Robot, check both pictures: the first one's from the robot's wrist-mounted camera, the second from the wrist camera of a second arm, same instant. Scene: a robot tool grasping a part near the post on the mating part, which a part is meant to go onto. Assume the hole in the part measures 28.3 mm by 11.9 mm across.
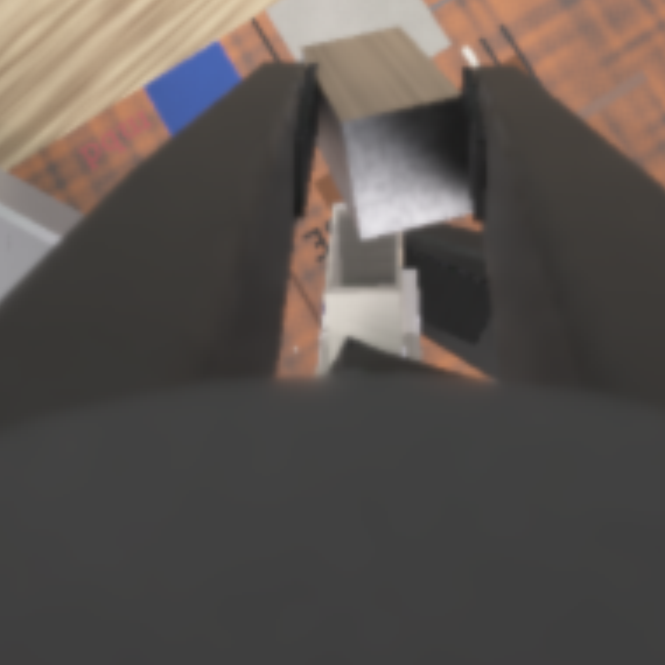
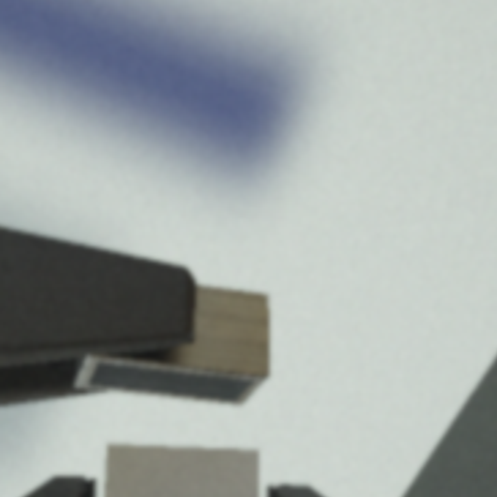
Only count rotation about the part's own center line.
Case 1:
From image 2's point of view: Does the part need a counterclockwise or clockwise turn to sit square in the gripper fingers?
counterclockwise
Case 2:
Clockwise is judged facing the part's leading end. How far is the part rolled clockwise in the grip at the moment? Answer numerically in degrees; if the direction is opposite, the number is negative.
13.8
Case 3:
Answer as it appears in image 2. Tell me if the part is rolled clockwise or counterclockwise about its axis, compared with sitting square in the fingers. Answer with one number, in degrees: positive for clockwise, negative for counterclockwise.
13.8
